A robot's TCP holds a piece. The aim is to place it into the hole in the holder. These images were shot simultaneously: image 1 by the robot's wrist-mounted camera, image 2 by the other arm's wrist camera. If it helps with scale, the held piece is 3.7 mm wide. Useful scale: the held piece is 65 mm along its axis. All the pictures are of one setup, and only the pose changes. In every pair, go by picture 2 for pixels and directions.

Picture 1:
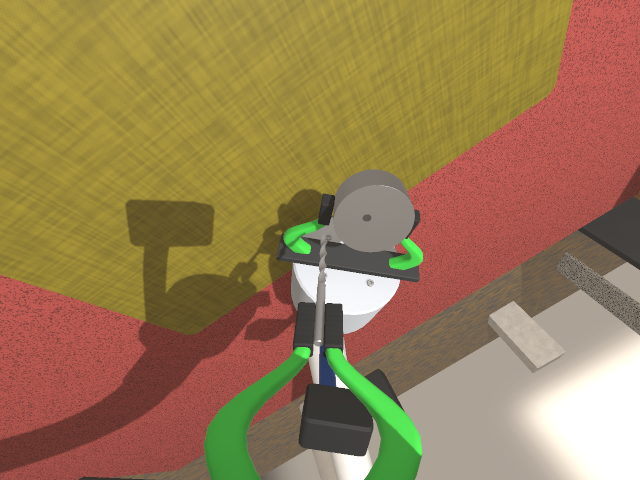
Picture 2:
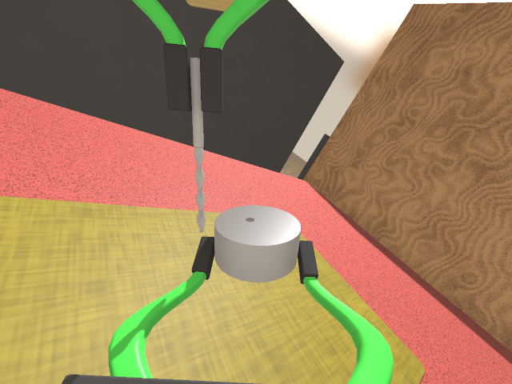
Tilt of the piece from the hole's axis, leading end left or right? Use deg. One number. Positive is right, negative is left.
0.0
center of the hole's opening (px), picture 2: [250, 219]

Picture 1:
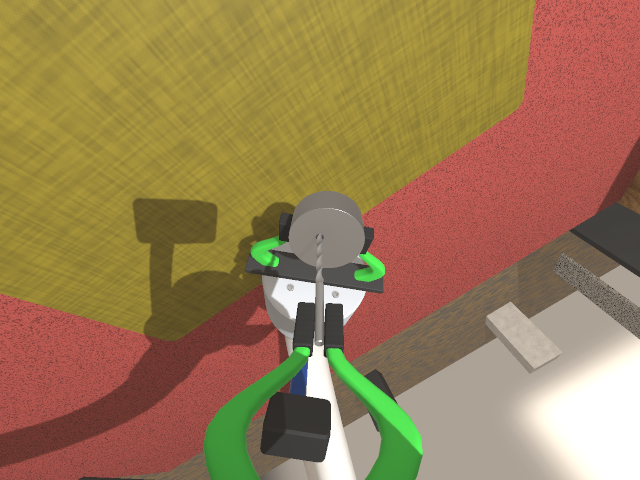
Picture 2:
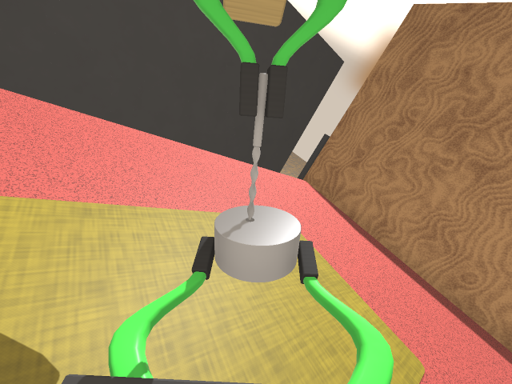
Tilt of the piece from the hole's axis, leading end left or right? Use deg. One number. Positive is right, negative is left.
-2.4
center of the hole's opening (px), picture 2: [250, 219]

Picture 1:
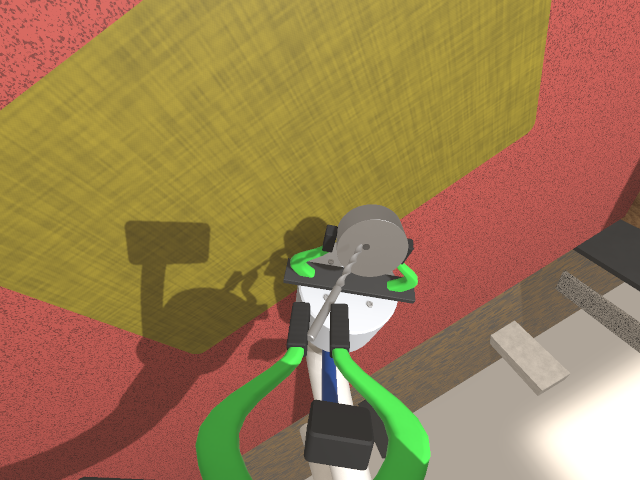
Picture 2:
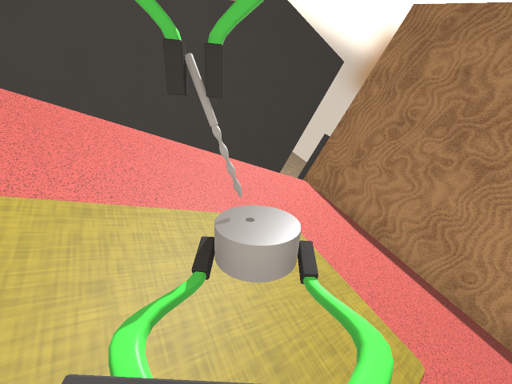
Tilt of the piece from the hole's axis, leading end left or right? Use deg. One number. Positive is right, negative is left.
21.1
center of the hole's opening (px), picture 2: [250, 219]
